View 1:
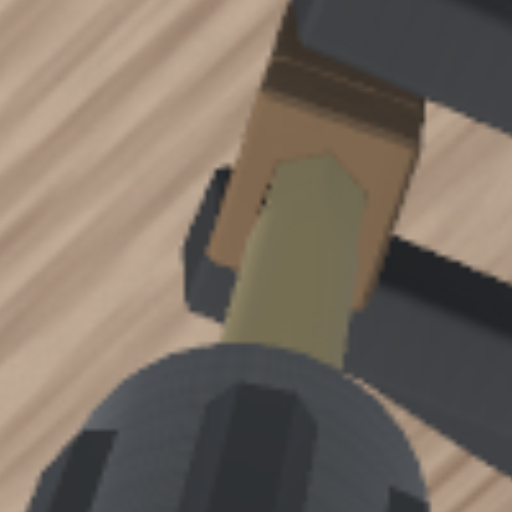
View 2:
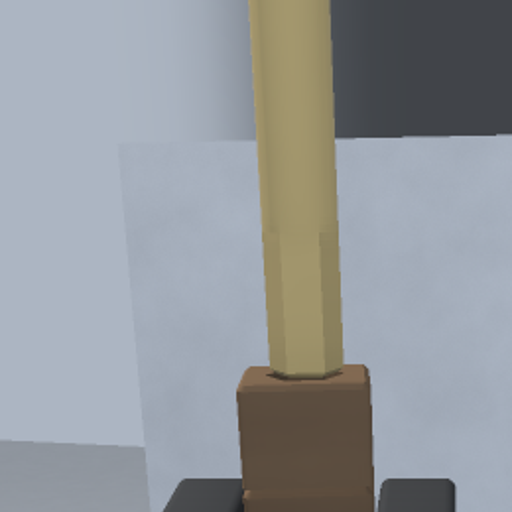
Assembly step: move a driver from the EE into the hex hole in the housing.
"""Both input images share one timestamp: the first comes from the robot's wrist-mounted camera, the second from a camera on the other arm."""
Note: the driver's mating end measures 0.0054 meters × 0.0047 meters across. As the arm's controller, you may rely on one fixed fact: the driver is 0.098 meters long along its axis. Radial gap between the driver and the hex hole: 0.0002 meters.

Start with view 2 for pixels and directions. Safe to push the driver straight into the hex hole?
Yes. It's lined up and straight, so push it straight in.
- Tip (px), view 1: (314, 201)
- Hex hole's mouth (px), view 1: (313, 203)
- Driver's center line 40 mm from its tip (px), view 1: (257, 460)
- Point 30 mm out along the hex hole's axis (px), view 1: (273, 385)
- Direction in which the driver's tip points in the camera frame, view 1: [-0.02, -0.41, 0.91]
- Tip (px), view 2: (307, 372)
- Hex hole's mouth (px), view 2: (305, 374)
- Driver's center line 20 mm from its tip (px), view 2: (292, 78)
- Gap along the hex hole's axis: 0.2 mm
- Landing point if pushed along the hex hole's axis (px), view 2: (307, 374)
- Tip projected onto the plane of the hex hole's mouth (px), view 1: (314, 200)
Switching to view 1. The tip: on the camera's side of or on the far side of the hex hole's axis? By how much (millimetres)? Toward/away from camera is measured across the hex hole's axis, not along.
Camera's side, 0.2 mm
